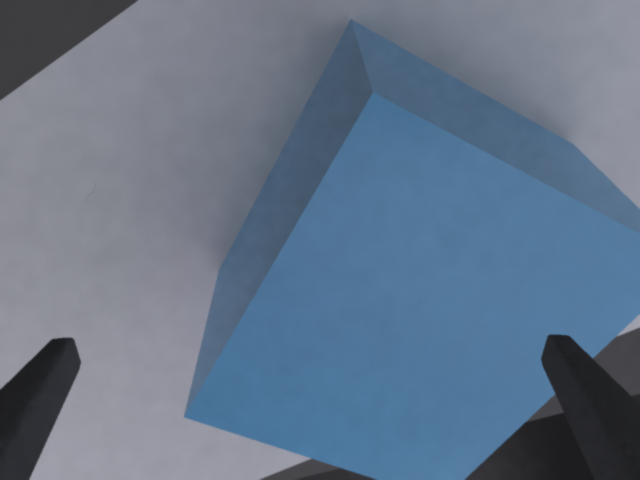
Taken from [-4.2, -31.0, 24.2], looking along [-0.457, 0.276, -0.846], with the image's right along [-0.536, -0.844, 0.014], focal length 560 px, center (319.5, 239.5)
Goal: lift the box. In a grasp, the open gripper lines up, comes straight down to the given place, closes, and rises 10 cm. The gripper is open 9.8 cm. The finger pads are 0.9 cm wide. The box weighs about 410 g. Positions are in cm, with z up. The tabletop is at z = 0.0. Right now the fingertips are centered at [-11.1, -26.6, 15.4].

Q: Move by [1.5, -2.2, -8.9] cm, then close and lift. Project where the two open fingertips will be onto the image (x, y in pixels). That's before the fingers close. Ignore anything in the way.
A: [190, 99] and [495, 99]

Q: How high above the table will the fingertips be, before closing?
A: 6.6 cm

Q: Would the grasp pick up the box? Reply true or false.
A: false
